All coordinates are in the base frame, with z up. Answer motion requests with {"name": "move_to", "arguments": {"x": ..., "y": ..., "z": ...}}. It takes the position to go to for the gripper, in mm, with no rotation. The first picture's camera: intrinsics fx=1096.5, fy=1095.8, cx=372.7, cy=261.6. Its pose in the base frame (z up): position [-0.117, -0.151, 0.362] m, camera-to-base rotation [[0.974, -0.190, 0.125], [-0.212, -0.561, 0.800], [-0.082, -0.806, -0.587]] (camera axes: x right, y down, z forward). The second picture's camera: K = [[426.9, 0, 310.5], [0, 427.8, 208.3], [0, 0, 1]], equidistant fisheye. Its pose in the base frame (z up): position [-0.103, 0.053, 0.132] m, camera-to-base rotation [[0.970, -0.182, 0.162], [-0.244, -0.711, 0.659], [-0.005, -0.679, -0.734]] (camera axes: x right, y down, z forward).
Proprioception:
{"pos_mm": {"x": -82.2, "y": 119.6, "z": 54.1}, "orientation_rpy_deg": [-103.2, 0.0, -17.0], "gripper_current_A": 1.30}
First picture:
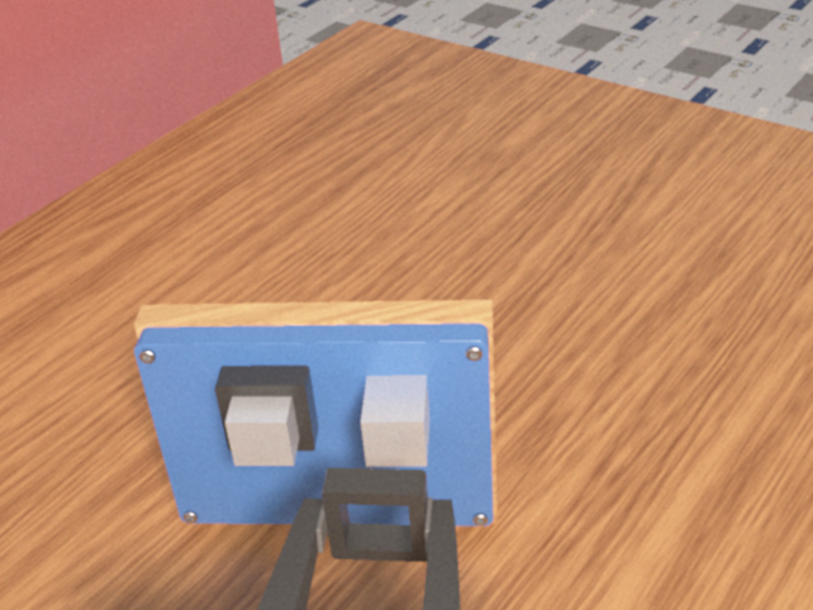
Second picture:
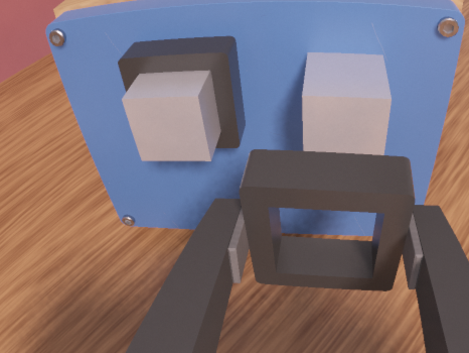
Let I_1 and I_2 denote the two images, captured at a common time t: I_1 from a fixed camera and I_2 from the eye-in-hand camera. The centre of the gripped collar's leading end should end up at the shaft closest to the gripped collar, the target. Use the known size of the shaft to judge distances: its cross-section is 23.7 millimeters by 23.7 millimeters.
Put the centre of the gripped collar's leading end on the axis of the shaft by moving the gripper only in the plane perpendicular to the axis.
{"name": "move_to", "arguments": {"x": -78.2, "y": 118.4, "z": 59.4}}

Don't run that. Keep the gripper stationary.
{"name": "move_to", "arguments": {"x": -82.2, "y": 119.6, "z": 54.1}}
